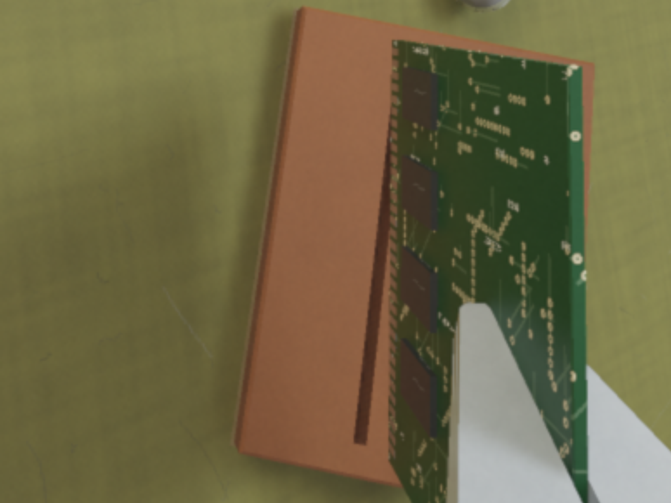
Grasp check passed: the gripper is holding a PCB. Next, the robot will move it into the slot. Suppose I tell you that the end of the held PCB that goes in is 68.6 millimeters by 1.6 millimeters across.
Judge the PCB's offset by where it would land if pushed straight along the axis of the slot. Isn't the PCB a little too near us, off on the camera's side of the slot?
Yes
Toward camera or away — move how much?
2.3 mm away from the camera.
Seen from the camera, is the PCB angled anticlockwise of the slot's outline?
Yes
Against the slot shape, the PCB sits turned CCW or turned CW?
CCW
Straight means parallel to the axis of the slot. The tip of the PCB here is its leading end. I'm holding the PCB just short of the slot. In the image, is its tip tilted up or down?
Up
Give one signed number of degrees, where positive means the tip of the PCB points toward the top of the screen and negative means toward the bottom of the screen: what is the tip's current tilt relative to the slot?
10
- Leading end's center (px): x=394, y=244
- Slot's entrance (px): x=382, y=237
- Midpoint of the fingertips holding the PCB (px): x=490, y=315
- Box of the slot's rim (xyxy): [353, 54, 408, 442]
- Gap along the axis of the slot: 15.4 mm
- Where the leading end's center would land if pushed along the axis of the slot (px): x=369, y=236
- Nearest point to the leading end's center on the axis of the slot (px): x=408, y=244
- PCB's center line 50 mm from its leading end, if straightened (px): x=523, y=282
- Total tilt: 10°
